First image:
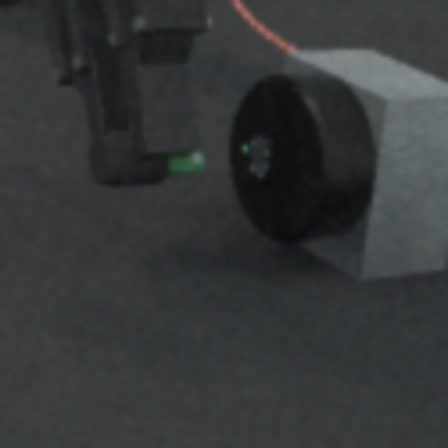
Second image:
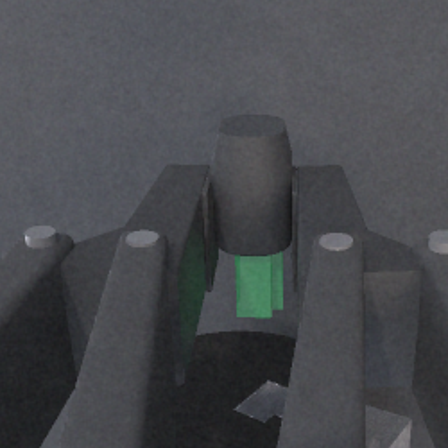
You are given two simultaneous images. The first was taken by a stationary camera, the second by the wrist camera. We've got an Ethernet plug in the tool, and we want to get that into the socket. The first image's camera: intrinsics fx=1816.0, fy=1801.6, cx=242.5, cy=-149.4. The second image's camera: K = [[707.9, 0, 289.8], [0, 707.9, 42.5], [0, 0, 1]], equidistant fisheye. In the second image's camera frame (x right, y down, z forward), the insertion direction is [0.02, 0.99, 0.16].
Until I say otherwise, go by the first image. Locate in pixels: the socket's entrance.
(260, 155)

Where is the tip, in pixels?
(196, 154)

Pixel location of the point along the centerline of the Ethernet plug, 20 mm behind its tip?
(145, 157)

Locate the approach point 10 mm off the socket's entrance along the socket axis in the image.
(236, 157)

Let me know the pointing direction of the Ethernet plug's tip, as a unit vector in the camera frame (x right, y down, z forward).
[0.83, 0.04, 0.56]

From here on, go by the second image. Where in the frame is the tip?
(255, 303)

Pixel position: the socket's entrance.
(266, 400)

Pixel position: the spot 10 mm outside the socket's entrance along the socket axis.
(264, 364)

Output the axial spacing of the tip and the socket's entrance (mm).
26.8

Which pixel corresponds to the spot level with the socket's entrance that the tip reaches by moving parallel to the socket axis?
(260, 405)

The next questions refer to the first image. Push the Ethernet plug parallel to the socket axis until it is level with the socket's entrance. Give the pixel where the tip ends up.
(261, 149)

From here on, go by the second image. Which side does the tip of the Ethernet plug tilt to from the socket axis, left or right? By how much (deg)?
1.2 degrees left

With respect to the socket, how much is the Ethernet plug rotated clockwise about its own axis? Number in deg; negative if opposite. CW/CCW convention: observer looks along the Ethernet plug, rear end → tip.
-33.0

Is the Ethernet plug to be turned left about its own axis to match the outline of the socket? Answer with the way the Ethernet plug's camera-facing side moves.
Yes

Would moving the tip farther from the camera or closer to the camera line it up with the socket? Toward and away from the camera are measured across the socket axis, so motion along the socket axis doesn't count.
Farther

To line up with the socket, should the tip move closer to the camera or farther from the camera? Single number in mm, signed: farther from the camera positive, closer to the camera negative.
1.8
